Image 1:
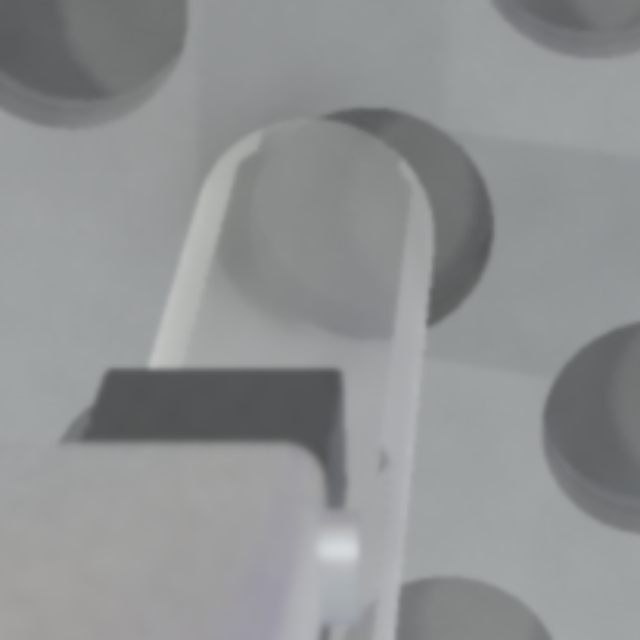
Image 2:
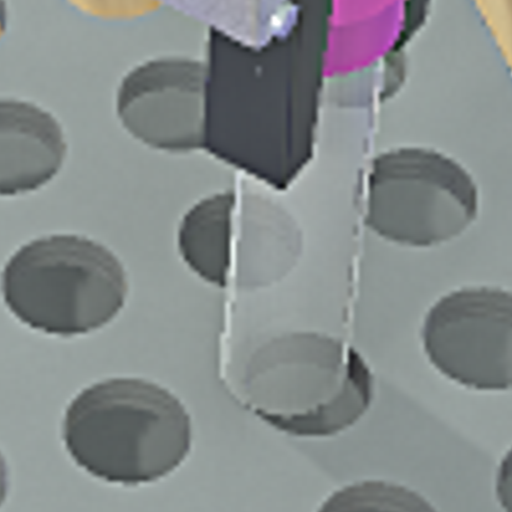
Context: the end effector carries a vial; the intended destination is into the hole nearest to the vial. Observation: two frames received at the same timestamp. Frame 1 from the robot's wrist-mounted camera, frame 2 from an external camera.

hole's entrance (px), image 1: (371, 226)
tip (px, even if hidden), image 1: (315, 229)
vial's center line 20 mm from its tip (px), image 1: (296, 327)
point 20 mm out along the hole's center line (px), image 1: (360, 318)
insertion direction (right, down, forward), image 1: [0.00, -0.50, 0.87]
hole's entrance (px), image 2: (308, 384)
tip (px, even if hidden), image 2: (283, 369)
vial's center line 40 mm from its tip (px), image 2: (299, 211)
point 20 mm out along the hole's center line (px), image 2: (319, 306)
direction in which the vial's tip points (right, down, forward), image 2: [0.06, 0.58, 0.81]
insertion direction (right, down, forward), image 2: [0.04, 0.59, 0.81]
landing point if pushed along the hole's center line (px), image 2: (283, 370)
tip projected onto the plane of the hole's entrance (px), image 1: (315, 227)
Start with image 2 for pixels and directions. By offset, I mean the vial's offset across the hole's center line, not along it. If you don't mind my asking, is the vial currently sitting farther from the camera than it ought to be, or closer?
farther
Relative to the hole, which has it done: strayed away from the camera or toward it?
away
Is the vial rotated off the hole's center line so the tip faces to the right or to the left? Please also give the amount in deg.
right, 1 degree
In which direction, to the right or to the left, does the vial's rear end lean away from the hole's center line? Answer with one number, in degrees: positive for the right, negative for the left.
-1
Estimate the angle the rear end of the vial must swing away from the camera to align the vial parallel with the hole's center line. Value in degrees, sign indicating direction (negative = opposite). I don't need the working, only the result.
1
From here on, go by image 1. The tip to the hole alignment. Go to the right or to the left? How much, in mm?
right, 4 mm
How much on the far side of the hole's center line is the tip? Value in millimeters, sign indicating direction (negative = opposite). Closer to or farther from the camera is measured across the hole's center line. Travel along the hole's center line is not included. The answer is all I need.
1
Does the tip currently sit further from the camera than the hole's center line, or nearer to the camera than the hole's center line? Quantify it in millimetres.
further, 1 mm
